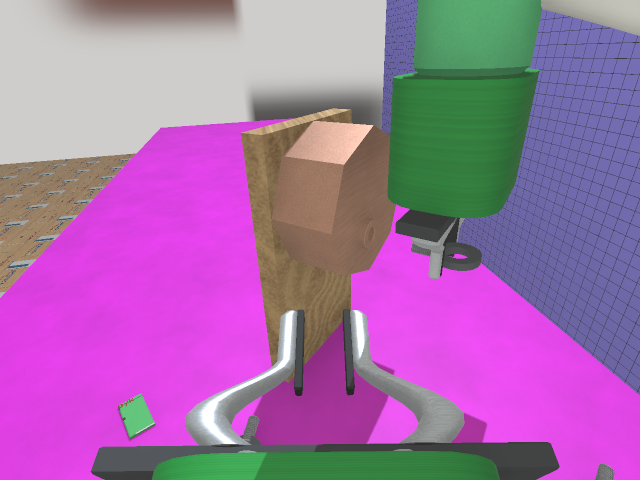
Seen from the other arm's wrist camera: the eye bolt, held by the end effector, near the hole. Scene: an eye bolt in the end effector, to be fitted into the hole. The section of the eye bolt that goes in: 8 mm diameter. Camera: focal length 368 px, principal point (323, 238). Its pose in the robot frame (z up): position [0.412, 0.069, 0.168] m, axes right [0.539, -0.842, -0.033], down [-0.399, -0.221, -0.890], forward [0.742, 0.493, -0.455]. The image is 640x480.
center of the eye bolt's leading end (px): (413, 246)
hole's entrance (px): (371, 234)
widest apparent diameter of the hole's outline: 14 px
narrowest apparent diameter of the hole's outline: 5 px
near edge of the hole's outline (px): (369, 233)
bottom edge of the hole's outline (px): (370, 241)
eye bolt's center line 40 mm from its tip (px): (480, 261)
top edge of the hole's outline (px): (373, 227)
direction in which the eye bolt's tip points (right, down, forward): [-0.83, -0.20, 0.52]
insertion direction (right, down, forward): [-0.84, -0.22, 0.49]
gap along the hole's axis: 28 mm
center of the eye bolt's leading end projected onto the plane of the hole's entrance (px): (371, 236)
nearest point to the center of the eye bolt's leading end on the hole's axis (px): (413, 244)
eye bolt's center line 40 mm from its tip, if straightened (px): (480, 262)

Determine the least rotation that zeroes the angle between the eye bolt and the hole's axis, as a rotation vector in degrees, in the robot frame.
[2, 0, 1]

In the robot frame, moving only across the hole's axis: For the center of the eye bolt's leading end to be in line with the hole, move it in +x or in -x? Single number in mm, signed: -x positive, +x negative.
0

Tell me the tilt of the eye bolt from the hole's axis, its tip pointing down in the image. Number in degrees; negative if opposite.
1
